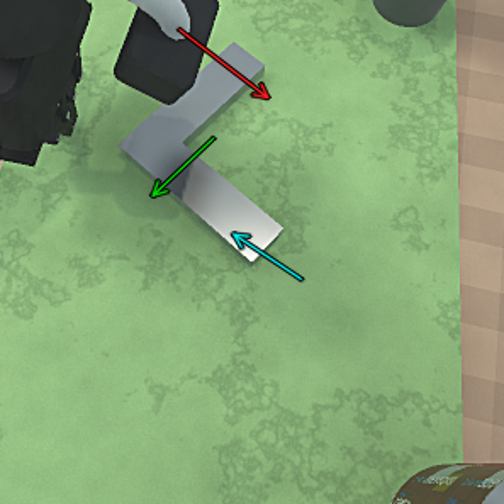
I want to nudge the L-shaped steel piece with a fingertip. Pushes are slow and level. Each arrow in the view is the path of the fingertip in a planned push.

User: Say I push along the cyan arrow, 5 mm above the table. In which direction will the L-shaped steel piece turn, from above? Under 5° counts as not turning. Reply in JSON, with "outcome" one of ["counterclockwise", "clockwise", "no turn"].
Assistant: {"outcome": "clockwise"}

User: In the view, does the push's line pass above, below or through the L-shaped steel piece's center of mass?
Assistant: Below it

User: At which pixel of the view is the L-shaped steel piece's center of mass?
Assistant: (202, 148)

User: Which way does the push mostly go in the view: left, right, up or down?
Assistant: left
